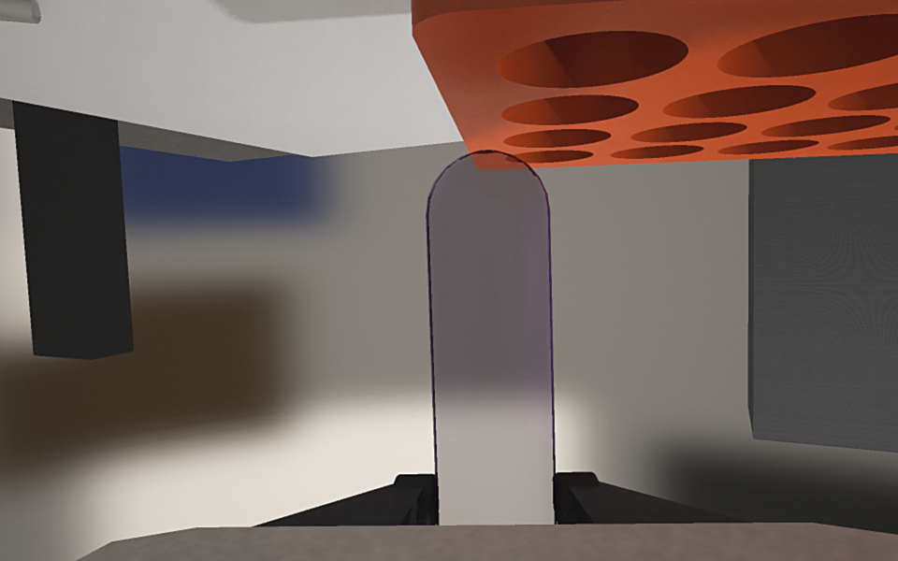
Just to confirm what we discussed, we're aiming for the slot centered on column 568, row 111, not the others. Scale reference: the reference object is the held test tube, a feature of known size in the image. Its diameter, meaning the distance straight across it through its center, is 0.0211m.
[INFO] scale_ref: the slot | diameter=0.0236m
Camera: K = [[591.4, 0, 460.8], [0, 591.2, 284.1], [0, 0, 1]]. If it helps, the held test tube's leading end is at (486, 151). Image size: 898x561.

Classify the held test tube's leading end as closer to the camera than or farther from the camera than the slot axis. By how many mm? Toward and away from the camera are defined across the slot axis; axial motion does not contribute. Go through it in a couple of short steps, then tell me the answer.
Tip at (486, 151), slot at (568, 111)
Gap along the axis ≈ 7.0 mm
Pushed straight in, it lands at (484, 109)
Its miss has a component of 6.6 px closer to the camera
Scale that way ≈ 1.27 px/mm
Offset = 6.6 / 1.27 = 5.2 mm
Final answer: Closer, 5.2 mm
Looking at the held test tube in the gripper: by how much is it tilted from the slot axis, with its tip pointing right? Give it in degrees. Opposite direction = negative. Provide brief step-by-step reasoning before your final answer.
Tip at (486, 151)
50 mm back along its center line: (494, 441)
If it were straight, that would be at (494, 441)
The difference has a component of 0.2 px right
At about 5.72 px/mm, that's 0.2 / 5.72 = 0.0 mm
Its tail end leans asin(0.0 / 50) = 0° that way
Final answer: 0
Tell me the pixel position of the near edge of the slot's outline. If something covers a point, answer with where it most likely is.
(573, 95)
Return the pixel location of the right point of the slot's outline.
(637, 107)
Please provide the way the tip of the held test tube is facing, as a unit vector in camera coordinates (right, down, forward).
[-0.03, -1.00, -0.07]
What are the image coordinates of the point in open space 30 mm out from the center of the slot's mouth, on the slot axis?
(571, 283)
